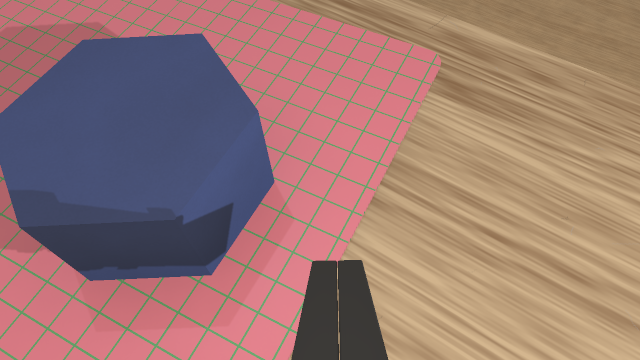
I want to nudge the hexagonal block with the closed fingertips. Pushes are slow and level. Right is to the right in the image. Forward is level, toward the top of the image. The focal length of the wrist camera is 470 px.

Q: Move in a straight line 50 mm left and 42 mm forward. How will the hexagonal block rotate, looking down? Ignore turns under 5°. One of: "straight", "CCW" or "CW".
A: straight

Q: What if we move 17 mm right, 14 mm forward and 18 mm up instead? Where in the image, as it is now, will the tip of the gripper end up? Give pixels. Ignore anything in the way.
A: (406, 216)

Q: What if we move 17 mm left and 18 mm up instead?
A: (262, 271)

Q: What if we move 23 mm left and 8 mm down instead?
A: (258, 304)
